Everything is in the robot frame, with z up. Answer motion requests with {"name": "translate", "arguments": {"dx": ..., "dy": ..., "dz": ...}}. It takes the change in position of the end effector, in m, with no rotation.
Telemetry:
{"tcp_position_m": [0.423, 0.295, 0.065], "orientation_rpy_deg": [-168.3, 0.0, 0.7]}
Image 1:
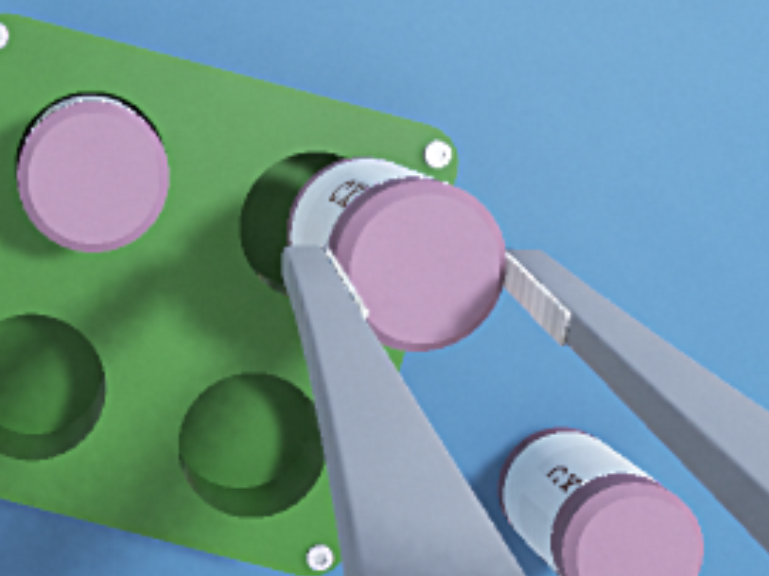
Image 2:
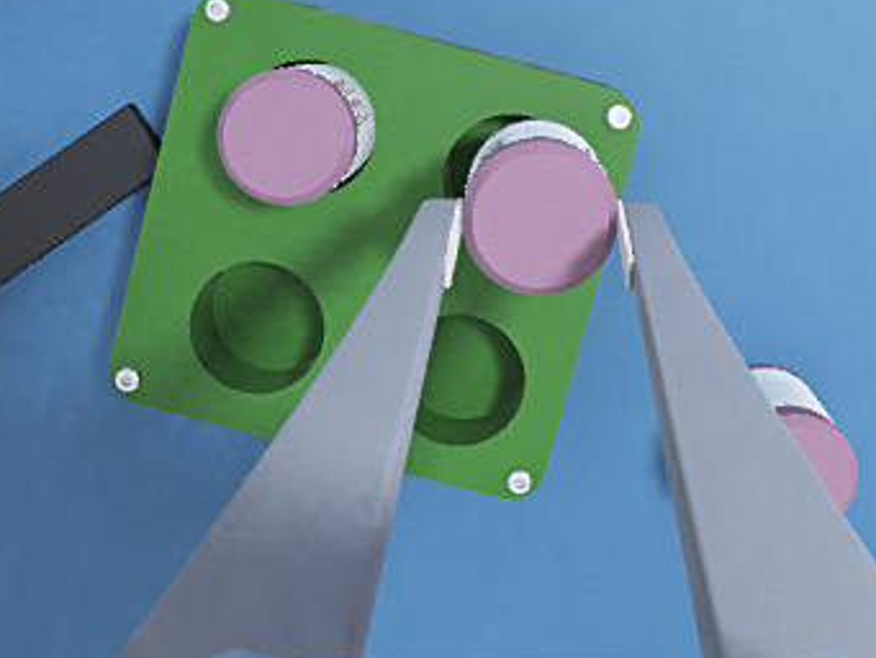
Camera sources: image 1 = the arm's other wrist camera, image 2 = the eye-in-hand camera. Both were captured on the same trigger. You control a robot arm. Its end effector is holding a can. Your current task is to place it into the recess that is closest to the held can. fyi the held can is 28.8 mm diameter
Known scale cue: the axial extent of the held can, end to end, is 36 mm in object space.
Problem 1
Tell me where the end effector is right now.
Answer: [0.423, 0.295, 0.065]

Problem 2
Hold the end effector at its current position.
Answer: {"name": "translate", "arguments": {"dx": 0.000, "dy": 0.000, "dz": 0.000}}
